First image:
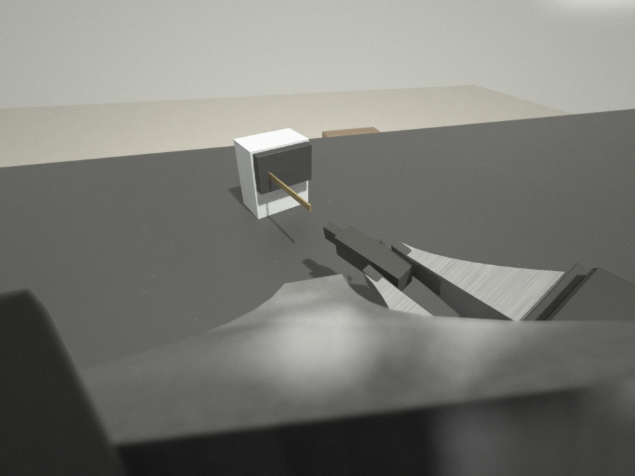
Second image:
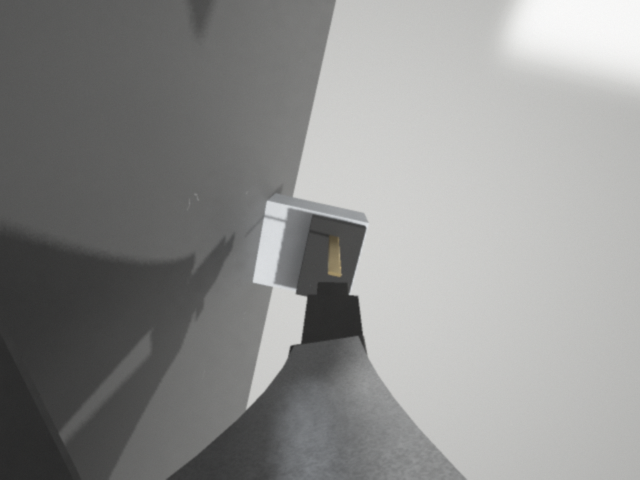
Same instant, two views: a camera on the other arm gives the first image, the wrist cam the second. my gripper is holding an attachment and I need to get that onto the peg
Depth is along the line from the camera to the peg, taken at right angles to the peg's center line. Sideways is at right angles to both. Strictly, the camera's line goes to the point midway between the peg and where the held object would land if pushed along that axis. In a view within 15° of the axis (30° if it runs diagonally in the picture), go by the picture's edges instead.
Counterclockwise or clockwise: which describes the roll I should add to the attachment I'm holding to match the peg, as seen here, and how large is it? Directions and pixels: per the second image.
Clockwise, 12.3°.
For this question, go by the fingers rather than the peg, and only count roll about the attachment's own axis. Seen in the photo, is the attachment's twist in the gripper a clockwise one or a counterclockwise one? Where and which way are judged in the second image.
It's a clockwise twist.
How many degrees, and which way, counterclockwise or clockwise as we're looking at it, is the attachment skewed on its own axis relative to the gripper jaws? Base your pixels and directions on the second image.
10.9 degrees clockwise
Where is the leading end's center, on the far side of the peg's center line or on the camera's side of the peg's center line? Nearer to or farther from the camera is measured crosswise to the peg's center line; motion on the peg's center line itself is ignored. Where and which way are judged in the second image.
Camera's side
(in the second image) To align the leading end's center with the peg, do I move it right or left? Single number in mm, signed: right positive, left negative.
0.8
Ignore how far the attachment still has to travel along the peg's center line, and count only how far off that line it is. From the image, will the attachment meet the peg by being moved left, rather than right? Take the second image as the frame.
No
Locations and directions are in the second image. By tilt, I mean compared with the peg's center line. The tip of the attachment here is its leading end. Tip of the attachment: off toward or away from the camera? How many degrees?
Toward, 6.9°
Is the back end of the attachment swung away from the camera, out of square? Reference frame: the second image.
Yes
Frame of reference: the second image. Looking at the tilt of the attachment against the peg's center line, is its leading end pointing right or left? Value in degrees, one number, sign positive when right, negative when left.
0.5
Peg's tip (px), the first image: [310, 208]
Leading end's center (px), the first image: [327, 229]
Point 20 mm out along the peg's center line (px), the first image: [326, 221]
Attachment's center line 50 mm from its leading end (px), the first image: [385, 267]
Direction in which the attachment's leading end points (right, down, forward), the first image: [-0.67, -0.46, 0.58]
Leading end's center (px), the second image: [332, 289]
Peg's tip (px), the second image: [334, 274]
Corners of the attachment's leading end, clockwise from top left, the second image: [317, 281], [348, 282], [347, 297], [317, 296]
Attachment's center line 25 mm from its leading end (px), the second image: [332, 330]
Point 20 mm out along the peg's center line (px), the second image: [334, 292]
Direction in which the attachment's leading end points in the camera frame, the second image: [0.04, -0.39, 0.92]
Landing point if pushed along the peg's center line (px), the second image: [332, 265]
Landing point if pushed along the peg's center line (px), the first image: [306, 212]
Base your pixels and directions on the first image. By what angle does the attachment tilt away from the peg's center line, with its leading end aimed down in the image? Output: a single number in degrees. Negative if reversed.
5.9
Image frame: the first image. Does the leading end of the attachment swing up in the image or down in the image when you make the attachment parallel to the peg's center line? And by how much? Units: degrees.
Up, 5.9°
